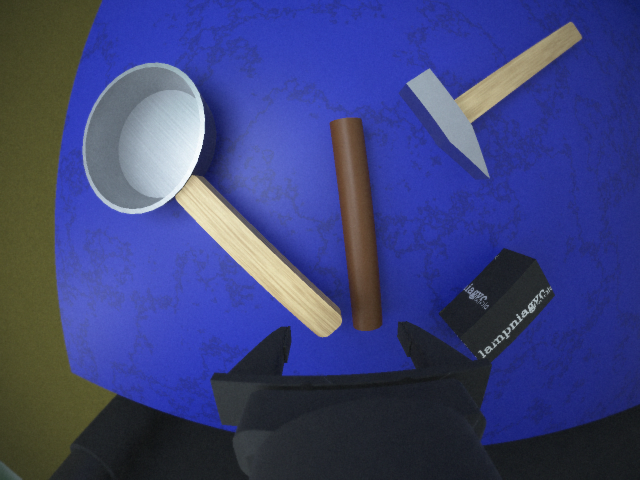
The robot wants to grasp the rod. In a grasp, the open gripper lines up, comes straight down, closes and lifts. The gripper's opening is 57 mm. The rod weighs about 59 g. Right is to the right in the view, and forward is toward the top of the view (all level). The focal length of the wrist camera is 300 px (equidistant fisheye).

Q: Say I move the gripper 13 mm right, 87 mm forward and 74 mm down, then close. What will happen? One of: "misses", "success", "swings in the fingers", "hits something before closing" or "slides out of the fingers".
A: success

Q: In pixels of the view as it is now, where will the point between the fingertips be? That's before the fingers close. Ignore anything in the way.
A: (356, 171)
